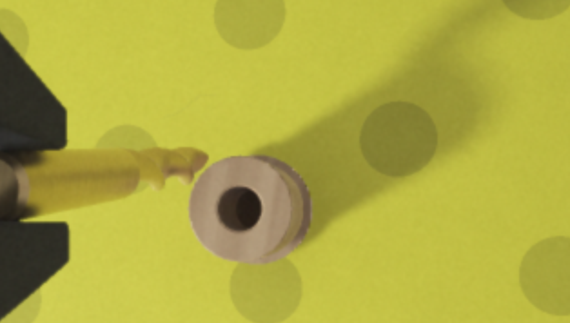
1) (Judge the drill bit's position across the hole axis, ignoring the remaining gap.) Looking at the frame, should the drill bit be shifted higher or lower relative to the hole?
Lower
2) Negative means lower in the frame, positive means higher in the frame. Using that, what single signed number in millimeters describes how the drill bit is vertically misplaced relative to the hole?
+10 mm
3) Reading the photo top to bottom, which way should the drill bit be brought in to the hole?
Toward the bottom
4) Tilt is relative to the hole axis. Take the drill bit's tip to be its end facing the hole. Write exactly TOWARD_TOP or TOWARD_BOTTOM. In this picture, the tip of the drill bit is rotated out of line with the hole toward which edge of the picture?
TOWARD_TOP
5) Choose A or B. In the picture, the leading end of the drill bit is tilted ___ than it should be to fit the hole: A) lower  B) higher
B
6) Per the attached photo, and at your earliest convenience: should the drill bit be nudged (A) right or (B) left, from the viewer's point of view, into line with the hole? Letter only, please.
A
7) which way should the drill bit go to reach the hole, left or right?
right
